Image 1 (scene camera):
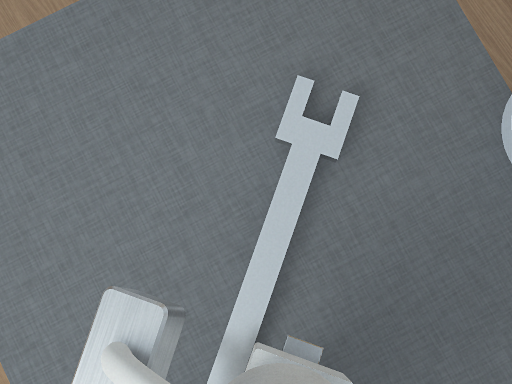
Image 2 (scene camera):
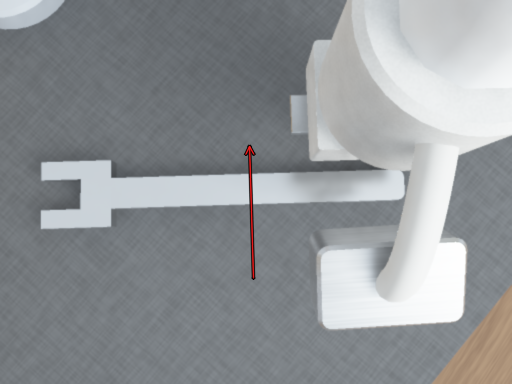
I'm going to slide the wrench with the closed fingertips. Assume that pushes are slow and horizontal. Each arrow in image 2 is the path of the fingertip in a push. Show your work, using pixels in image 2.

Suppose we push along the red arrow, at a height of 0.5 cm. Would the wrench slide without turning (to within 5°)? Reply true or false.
Center of mass: (207, 191)
Path: (253, 278) to (249, 146)
Looking along the push, its line passes 2.9 cm right of the center of mass.
Pushing on the right turns it counterclockwise.
Answer: false
